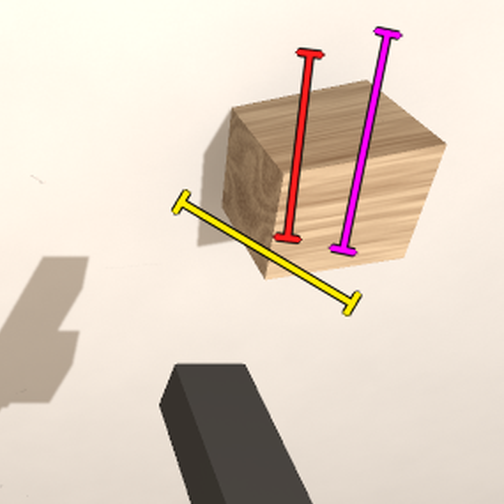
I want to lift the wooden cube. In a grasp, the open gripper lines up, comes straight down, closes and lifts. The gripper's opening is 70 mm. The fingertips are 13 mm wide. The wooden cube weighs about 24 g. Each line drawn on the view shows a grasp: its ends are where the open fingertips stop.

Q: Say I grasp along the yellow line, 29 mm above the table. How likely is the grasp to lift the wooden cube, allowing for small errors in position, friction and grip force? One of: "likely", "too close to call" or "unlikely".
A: unlikely
